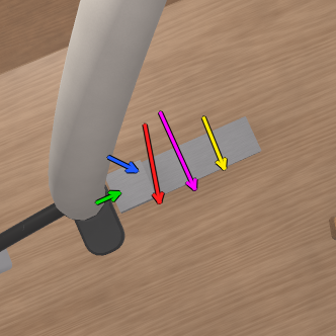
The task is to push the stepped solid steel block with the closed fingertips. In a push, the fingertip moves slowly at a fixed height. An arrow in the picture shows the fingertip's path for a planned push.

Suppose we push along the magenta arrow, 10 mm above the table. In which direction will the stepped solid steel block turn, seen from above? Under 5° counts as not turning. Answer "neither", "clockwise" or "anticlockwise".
clockwise

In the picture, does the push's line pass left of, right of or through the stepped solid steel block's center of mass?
Right of it

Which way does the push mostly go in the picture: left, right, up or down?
down
